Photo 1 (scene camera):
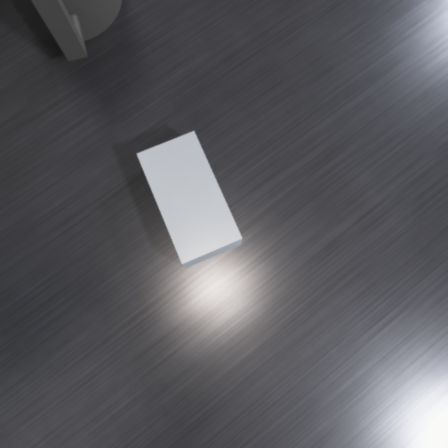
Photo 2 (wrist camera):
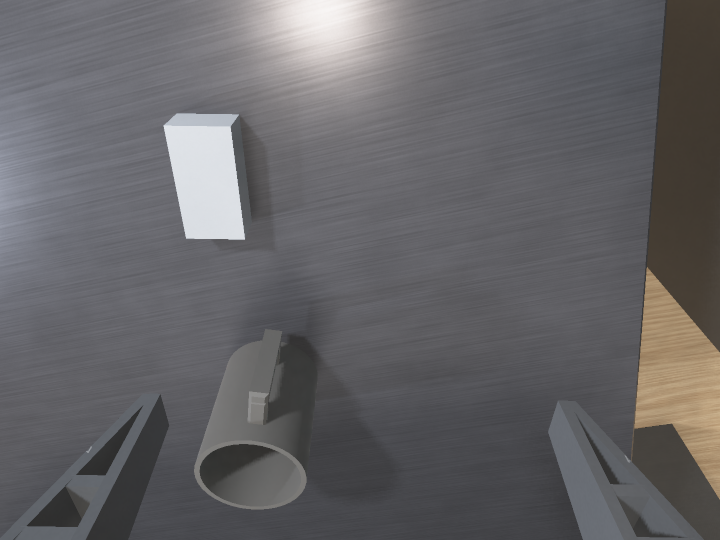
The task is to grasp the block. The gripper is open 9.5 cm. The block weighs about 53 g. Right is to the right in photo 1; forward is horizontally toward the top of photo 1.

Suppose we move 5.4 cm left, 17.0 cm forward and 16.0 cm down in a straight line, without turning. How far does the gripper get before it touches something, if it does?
About 19.8 cm
